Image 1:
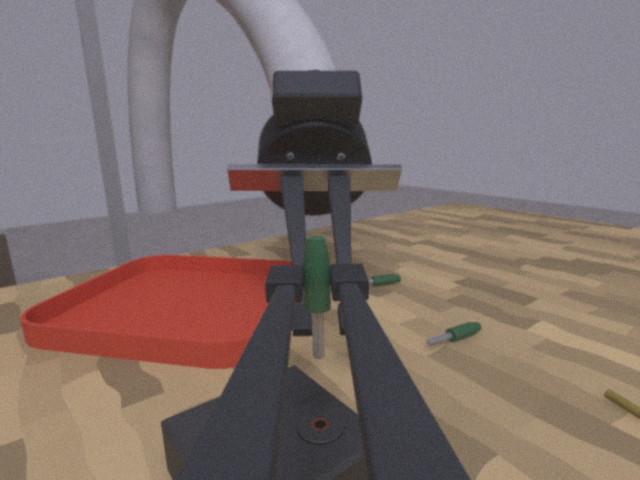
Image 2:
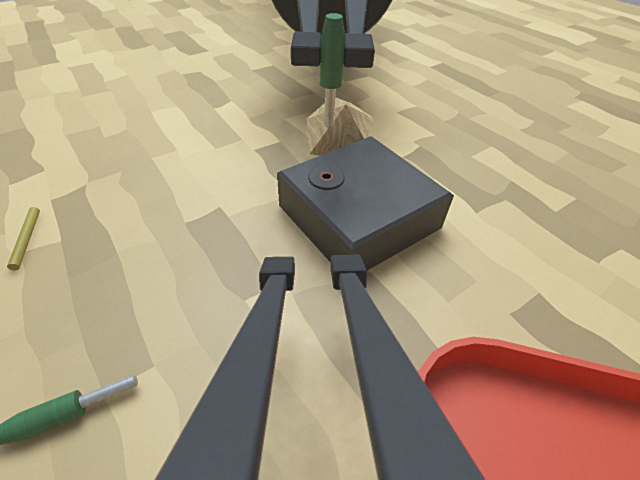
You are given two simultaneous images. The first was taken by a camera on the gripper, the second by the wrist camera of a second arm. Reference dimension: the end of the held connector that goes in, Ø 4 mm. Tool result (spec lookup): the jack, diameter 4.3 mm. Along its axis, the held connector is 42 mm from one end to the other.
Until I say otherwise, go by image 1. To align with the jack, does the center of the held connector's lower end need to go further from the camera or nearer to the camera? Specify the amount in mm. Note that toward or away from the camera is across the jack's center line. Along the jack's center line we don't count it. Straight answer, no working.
0 mm

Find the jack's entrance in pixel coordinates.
(320, 424)

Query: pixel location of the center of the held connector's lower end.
(318, 356)

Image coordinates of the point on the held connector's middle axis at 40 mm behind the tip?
(316, 242)

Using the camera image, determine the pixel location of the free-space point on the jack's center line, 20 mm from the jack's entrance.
(318, 374)

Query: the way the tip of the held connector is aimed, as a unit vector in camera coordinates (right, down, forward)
[0.02, 0.97, 0.26]

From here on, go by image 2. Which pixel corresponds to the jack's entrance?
(326, 176)

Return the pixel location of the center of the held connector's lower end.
(328, 125)

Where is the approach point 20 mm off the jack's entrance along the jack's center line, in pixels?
(328, 139)

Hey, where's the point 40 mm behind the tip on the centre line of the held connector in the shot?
(333, 21)

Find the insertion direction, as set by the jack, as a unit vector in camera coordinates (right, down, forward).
[-0.02, 0.69, 0.73]

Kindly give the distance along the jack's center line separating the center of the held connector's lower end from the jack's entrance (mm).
27 mm

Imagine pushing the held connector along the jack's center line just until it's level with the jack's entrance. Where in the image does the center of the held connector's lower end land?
(326, 176)

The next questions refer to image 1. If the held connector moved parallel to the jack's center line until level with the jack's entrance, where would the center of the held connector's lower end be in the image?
(320, 424)
